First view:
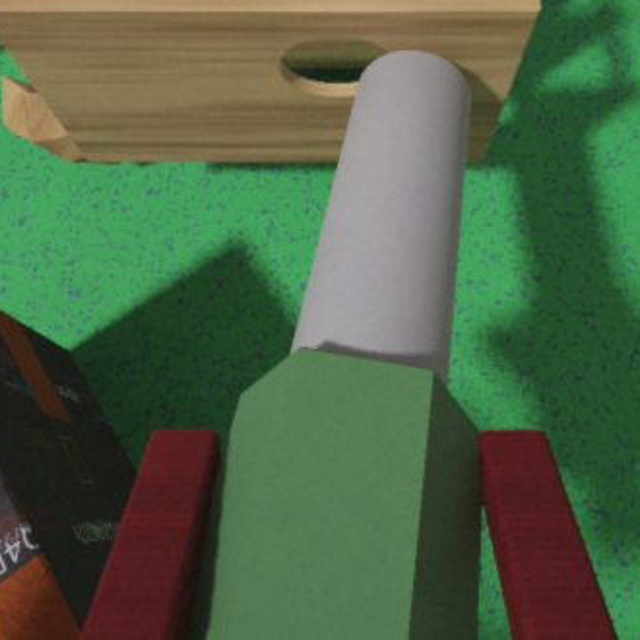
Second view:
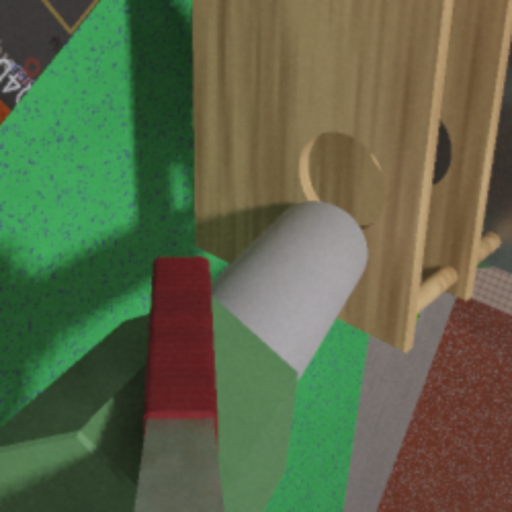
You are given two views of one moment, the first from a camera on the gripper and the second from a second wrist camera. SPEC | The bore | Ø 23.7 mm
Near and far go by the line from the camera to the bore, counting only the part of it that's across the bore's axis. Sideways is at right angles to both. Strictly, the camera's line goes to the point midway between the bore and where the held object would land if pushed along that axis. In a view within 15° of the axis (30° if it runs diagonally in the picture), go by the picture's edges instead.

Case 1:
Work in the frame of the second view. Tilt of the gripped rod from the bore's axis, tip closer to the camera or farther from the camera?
farther

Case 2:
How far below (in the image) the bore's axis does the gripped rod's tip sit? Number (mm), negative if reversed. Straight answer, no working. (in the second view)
+10.3

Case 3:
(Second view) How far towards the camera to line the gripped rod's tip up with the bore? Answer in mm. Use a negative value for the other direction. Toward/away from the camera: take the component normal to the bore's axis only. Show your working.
The second view: tip at (318, 248), bore at (341, 181)
The first view: tip at (413, 96), bore at (337, 68)
Let g be the gap along the axis, d the offset away from the second view's camera, and s the offset downward in the second view
s ≈ 10.3 mm
In the second view it looks 12.2 mm out along the axis: 0.66 g + 0.75 d - 0.03 s = 12.2
In the first view it looks 15.5 mm across the axis (right is positive): 0.71 d + 0.7 s = 15.5
Solving: g = 5.7 mm, d = 11.7 mm
So: +11.7
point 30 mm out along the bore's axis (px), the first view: (335, 207)
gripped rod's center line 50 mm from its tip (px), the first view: (379, 303)
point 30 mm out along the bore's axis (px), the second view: (254, 229)
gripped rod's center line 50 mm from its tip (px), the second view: (243, 342)
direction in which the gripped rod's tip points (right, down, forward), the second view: [0.41, -0.22, 0.89]
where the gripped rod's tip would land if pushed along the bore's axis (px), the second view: (332, 239)
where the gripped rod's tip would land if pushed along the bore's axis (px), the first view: (412, 71)
